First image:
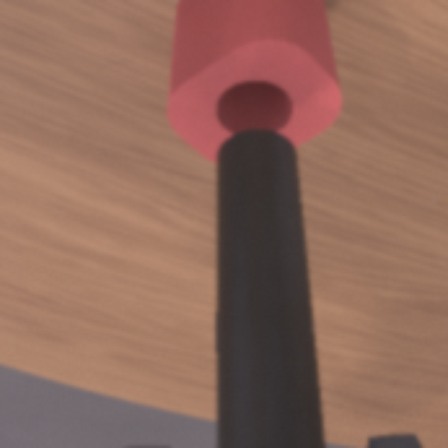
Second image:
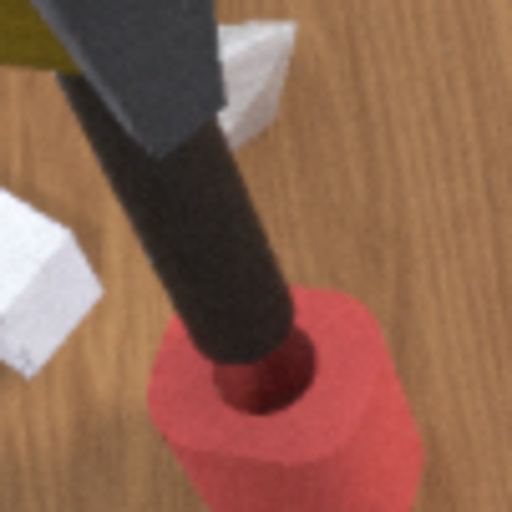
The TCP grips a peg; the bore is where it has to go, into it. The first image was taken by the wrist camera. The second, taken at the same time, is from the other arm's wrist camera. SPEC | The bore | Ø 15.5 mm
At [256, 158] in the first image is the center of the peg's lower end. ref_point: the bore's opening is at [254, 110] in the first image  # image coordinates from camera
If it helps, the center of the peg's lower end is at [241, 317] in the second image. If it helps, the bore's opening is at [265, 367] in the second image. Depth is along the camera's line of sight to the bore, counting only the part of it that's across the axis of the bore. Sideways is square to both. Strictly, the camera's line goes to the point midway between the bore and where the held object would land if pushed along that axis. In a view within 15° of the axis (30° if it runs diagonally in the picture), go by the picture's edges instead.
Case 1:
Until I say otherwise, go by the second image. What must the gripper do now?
It's lined up and straight, so push it straight in.
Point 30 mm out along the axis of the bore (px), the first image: [259, 225]
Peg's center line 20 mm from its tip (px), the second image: [202, 234]
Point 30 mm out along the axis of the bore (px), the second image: [209, 251]
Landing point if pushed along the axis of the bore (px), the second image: [265, 366]
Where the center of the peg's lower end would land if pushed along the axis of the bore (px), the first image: [254, 110]
